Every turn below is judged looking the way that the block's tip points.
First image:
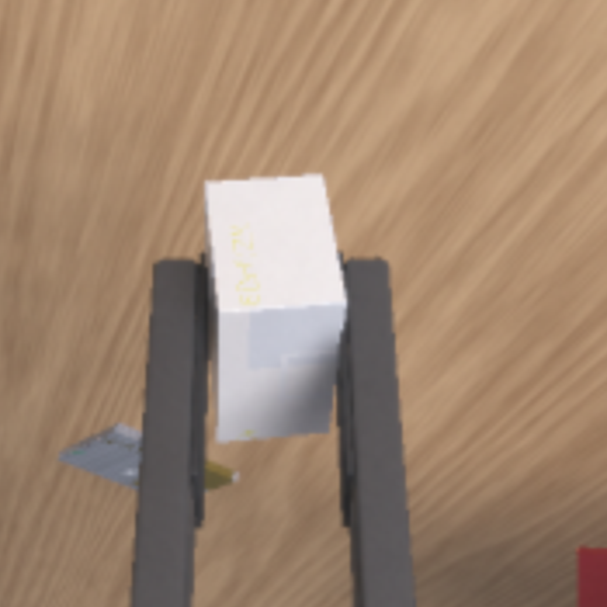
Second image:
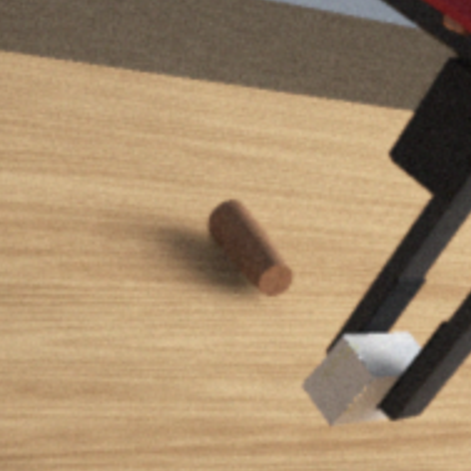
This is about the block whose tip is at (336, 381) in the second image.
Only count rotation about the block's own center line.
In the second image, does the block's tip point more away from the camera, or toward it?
toward
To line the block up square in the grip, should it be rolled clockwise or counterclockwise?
clockwise
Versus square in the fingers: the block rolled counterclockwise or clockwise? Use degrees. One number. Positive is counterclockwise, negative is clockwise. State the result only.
6
